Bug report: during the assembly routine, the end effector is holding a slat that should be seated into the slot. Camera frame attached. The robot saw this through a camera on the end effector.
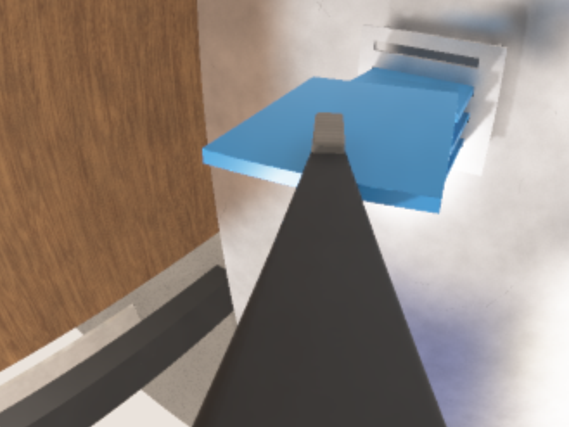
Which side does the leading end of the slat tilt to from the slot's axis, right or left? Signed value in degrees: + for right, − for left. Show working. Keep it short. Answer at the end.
Leading end at (383, 89)
30 mm back along its center line: (363, 114)
If it were straight, that would be at (352, 112)
The difference has a component of 11.4 px right
At about 2.71 px/mm, that's 11.4 / 2.71 = 4.2 mm
Its rear end leans asin(4.2 / 30) = 8° that way, so its leading end points left
=> -8
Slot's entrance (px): (424, 54)
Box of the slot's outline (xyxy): [373, 40, 479, 69]
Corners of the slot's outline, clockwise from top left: (374, 40), (479, 58), (477, 69), (373, 50)
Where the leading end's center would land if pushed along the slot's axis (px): (426, 57)
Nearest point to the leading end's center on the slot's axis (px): (380, 84)
